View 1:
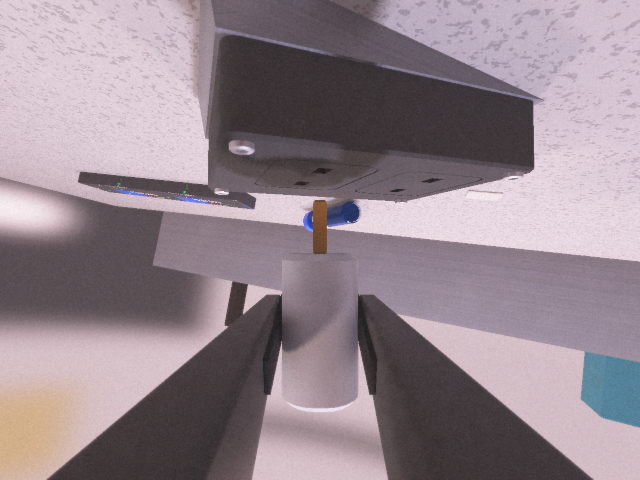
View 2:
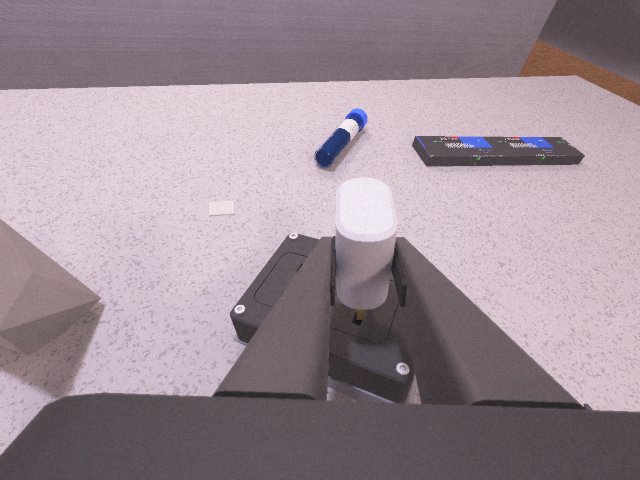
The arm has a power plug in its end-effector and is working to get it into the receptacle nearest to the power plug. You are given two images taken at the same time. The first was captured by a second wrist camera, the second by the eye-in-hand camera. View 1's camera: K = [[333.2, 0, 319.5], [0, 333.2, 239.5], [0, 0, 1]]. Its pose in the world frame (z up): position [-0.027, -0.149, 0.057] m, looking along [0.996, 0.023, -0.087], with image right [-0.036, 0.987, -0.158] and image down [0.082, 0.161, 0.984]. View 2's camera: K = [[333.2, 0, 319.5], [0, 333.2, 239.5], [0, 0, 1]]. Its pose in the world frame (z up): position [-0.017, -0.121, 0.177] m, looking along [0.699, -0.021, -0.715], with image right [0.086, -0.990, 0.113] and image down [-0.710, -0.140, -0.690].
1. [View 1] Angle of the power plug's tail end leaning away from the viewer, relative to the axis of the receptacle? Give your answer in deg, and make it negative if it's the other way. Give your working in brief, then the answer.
If it were straight, the power plug would be seen about 83° from end-on
It's seen about 83° from end-on
Its tail end leans 83 - 83 = 0°
So: 0

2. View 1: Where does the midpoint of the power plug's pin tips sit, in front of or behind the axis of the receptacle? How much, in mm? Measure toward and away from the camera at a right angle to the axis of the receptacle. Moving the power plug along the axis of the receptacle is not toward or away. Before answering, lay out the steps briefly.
View 1: tip at (320,206), receptacle at (310,177)
View 2: tip at (359,297), receptacle at (364,303)
Let g be the gap along the axis, d the offset away from view 1's camera, and s the offset to the right in view 1
s ≈ 3.1 mm
In view 1 it looks 9.4 mm out along the axis: 0.98 g + 0.21 d = 9.4
In view 2 it looks 2.6 mm out along the axis: 0.61 g + 0.79 d - 0.07 s = 2.6
Solving: g = 10.6 mm, d = -4.6 mm
So: 4.6 mm in front

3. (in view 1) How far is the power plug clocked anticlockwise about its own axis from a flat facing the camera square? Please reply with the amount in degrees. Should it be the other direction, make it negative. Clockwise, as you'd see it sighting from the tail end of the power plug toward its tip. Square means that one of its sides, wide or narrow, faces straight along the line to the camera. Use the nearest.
0

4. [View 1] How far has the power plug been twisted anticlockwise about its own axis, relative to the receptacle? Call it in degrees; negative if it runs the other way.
21
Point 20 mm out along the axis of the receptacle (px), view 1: (310,234)
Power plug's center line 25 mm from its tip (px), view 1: (320,280)
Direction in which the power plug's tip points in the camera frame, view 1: [0.00, -1.00, 0.03]
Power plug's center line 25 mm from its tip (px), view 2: (361,263)
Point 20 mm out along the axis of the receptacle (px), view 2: (366,278)
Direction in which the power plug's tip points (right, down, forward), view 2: [0.04, 0.74, 0.67]
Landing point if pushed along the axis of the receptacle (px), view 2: (358,309)
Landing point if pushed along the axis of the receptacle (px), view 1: (320,175)
